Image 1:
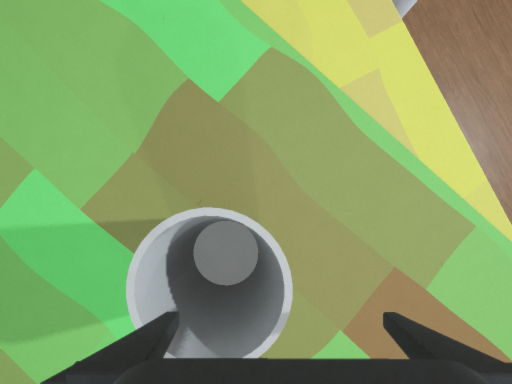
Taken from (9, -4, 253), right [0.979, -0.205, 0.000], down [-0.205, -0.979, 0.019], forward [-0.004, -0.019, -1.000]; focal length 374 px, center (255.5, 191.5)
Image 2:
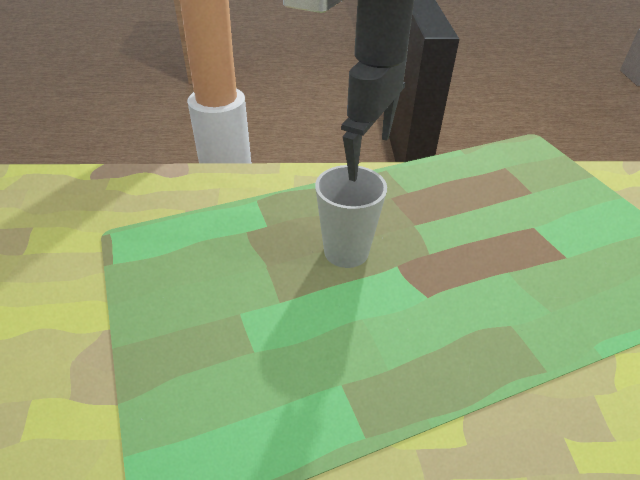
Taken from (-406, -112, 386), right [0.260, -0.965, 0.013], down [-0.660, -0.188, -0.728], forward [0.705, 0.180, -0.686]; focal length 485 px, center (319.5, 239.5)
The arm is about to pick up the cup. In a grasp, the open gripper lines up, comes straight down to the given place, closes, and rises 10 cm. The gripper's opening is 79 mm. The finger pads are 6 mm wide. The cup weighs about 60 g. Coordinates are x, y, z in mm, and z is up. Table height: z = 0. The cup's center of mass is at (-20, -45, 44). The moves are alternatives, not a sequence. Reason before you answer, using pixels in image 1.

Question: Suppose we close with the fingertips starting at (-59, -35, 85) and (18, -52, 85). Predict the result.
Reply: Open fingertips: (121, 283) and (296, 284)
Their height above the table: 85 mm
Way in: clear.
The fingers overlap it by 8 mm from their tips.
Width at the pads: 71 mm
Once gripped, the pads press on it head-on.
Weight: about 60 g
Center of mass: (220, 266), 1 mm horizontally from the middle of where it's gripped
The pads can hold that.
Answer: It's held firmly, and lifts cleanly.

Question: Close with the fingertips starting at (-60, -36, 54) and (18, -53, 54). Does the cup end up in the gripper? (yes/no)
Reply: Open fingertips: (142, 269) and (289, 270)
Their height above the table: 54 mm
Way in: clear.
The fingers overlap it by 39 mm from their tips.
Width at the pads: 71 mm
Once gripped, the pads press on it head-on.
Weight: about 60 g
Center of mass: (220, 266), 3 mm horizontally from the middle of where it's gripped
The pads can hold that.
Answer: yes

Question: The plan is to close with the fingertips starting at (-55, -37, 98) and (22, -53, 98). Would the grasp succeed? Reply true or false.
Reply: Open fingertips: (120, 292) and (309, 293)
Their height above the table: 98 mm
Way in: clear.
Between the pads: nothing. They close 5 mm short of it.
Answer: false

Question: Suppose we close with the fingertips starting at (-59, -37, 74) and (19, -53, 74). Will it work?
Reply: Open fingertips: (131, 280) and (295, 279)
Their height above the table: 74 mm
Way in: clear.
The fingers overlap it by 19 mm from their tips.
Width at the pads: 71 mm
Once gripped, the pads press on it about 5° from head-on.
Weight: about 60 g
Center of mass: (220, 266), 6 mm horizontally from the middle of where it's gripped
The pads can hold that.
Answer: Yes
